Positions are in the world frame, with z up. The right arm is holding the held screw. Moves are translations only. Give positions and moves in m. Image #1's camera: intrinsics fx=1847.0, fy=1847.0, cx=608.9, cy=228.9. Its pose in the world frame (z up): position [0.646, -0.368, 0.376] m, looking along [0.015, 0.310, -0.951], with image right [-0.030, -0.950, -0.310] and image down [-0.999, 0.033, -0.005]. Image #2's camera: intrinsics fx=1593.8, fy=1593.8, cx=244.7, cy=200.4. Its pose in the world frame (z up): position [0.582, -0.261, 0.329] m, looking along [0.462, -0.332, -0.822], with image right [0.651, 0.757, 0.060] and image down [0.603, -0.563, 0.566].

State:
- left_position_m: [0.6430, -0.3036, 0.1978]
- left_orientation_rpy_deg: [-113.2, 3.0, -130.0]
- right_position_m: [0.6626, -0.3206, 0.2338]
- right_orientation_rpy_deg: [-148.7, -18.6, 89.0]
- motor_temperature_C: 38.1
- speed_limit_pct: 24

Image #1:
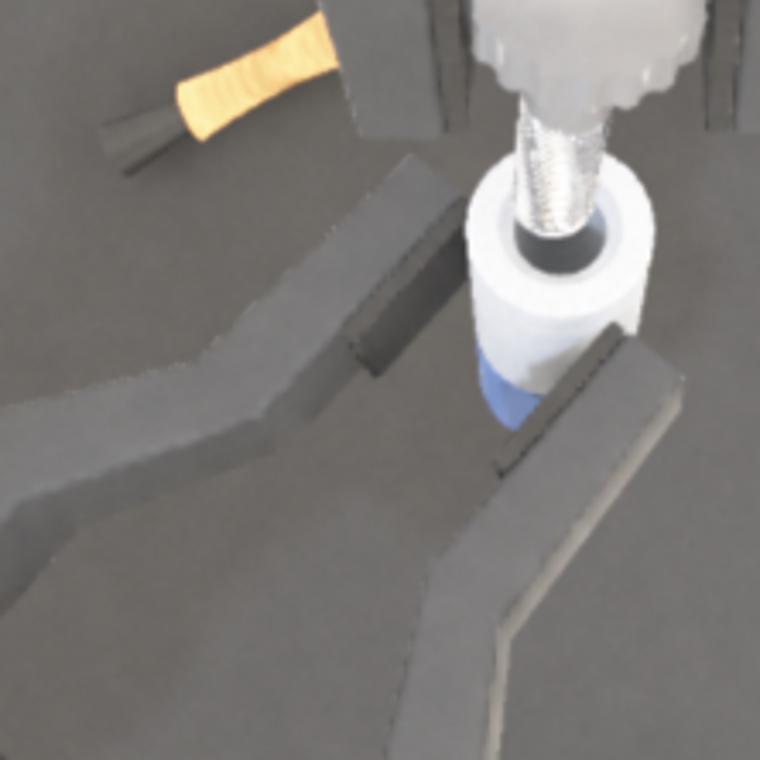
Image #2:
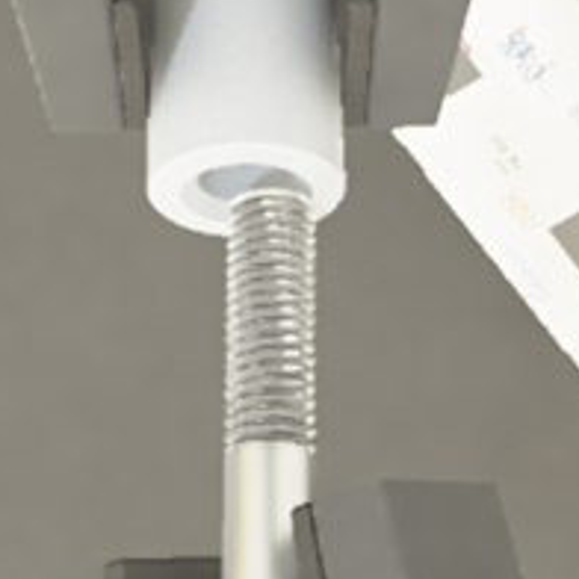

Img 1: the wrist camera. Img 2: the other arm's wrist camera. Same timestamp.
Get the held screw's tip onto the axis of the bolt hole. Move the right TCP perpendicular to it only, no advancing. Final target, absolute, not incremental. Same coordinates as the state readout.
[0.6602, -0.3216, 0.2343]
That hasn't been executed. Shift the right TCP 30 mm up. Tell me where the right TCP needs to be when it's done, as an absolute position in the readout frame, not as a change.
[0.6626, -0.3206, 0.2638]
